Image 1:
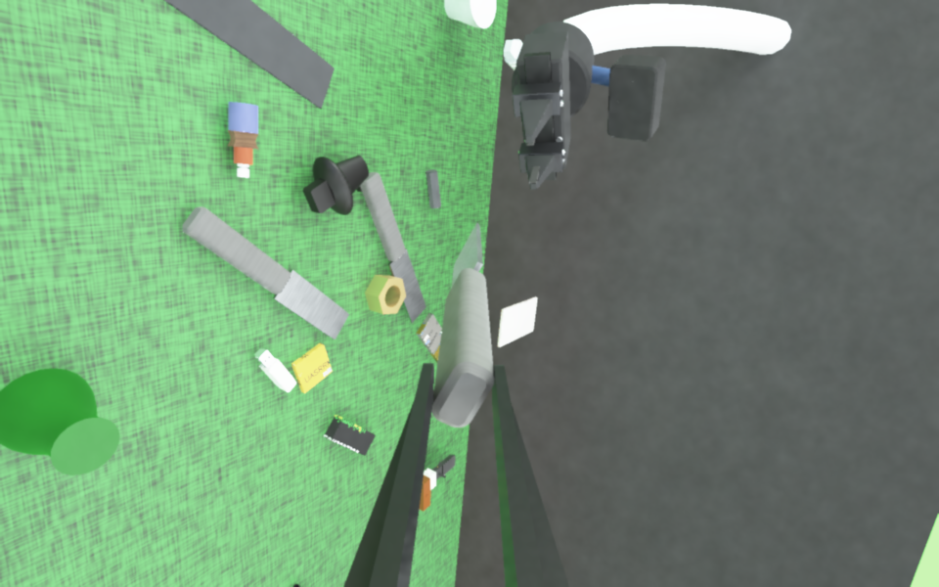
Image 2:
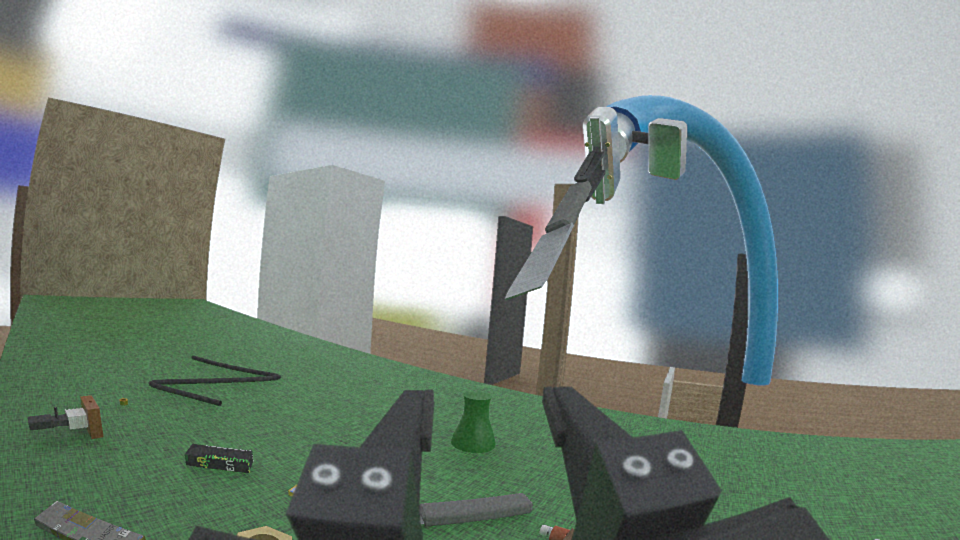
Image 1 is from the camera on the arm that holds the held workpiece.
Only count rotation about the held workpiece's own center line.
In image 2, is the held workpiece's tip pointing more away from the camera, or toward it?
toward
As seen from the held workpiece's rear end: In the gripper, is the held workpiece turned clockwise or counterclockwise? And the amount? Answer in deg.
clockwise, 26°
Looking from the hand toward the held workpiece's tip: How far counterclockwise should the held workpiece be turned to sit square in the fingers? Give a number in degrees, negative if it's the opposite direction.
26
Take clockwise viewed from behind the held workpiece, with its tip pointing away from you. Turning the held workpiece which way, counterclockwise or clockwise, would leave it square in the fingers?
counterclockwise
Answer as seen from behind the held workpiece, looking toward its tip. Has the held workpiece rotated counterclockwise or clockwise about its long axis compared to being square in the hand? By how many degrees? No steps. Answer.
clockwise, 26°
